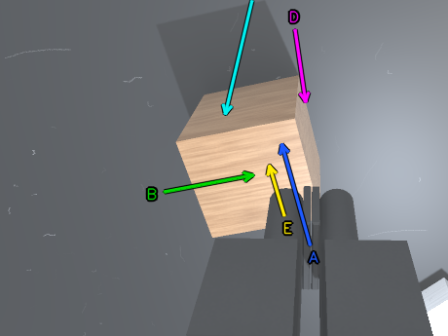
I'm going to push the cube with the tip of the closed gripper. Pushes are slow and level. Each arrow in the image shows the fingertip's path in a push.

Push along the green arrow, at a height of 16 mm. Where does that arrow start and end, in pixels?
From (164, 191) to (252, 175)

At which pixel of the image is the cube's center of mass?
(258, 151)

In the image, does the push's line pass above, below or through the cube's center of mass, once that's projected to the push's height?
Below it

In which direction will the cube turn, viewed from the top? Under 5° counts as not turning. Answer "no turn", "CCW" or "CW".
CCW
